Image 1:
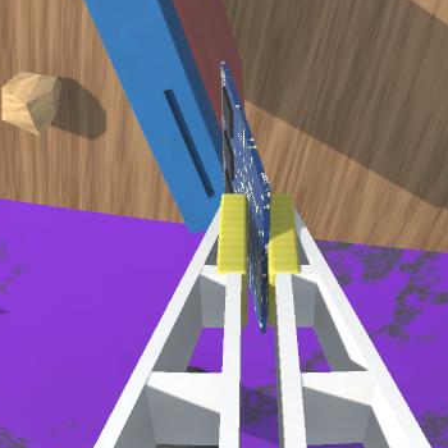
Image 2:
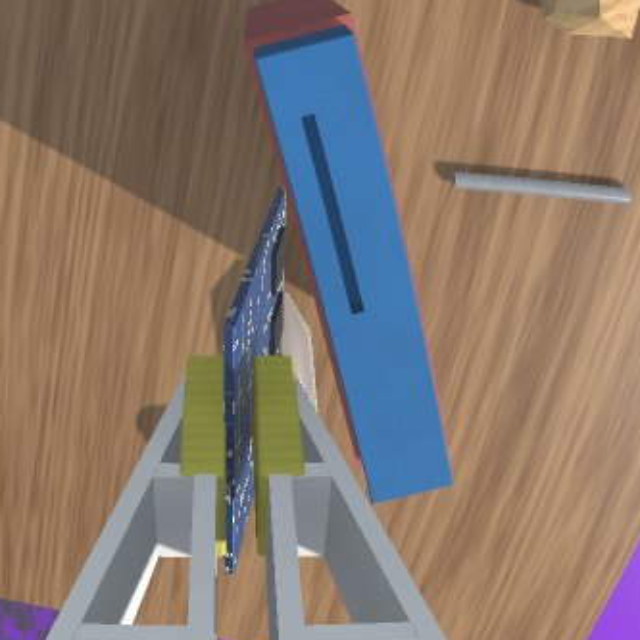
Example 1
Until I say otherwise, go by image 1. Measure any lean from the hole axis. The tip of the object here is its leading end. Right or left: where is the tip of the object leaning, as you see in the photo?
left

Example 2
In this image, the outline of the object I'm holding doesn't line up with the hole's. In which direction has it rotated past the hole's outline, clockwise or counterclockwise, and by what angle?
Clockwise, 16°.

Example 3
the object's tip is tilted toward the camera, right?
no

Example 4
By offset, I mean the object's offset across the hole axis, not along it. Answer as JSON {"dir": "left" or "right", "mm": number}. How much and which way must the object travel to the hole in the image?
{"dir": "left", "mm": 11}

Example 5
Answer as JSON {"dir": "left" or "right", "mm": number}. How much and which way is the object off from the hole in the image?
{"dir": "right", "mm": 11}

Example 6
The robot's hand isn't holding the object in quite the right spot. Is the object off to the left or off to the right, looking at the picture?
It's off to the right.

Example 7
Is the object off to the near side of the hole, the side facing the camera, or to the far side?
near

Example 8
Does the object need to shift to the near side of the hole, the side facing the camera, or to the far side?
far

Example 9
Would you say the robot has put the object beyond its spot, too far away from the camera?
No
